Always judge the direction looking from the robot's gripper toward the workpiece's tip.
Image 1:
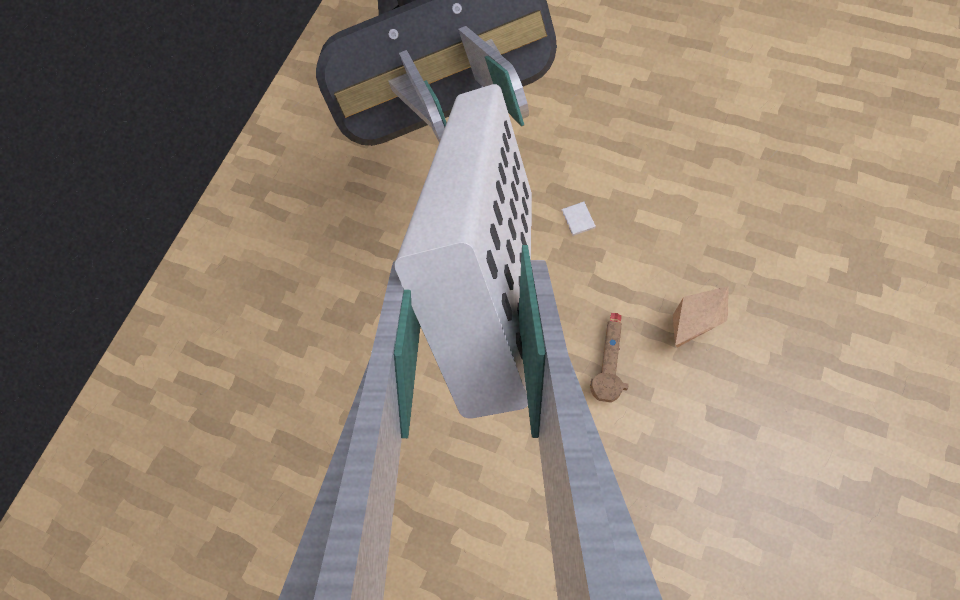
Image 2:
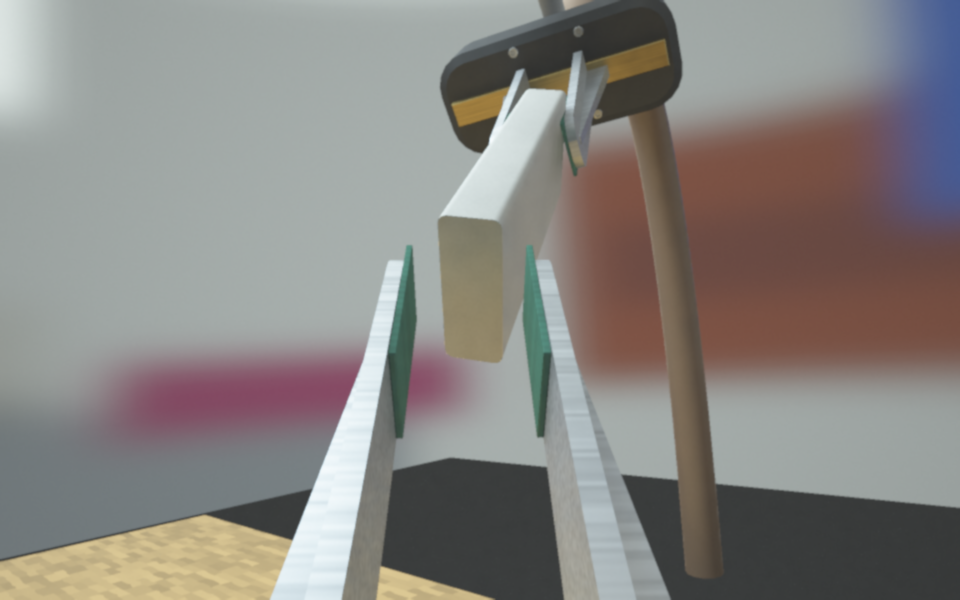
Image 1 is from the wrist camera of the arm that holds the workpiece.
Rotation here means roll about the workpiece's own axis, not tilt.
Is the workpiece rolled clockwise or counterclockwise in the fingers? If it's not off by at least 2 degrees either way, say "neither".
counterclockwise
